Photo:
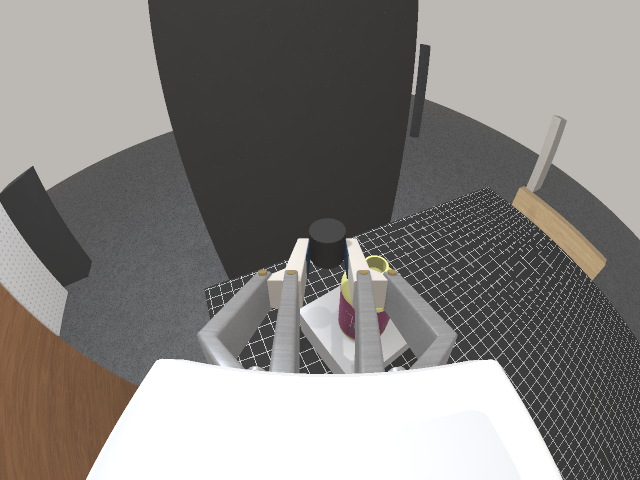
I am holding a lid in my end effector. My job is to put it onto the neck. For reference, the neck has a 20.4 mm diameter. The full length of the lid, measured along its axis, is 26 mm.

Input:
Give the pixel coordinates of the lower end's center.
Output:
(327, 256)
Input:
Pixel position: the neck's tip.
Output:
(375, 265)
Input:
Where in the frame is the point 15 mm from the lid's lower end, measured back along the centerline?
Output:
(327, 241)
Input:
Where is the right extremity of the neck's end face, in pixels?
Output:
(388, 266)
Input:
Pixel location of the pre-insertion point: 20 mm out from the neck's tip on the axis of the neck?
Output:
(379, 246)
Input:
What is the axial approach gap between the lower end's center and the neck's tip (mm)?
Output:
7
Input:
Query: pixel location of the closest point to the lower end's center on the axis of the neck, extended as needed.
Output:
(377, 259)
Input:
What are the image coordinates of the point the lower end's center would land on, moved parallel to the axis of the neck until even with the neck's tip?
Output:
(327, 262)
